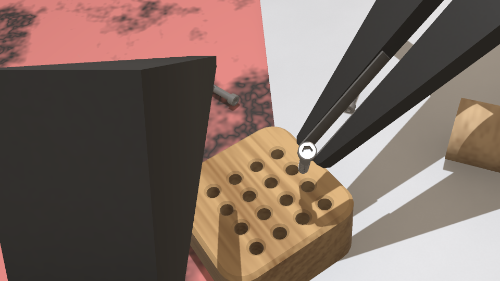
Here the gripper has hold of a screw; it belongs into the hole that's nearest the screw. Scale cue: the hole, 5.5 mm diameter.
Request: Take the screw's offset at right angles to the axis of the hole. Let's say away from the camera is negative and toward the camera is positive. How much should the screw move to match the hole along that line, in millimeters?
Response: -0.8 mm
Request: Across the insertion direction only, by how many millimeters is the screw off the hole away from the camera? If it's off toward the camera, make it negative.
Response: -0.8 mm
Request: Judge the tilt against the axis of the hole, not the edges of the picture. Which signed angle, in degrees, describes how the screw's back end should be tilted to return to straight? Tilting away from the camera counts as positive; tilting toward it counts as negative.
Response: +27°
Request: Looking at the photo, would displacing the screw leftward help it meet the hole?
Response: No
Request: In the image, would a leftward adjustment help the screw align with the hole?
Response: No
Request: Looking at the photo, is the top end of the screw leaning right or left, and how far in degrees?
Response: Right, 3°
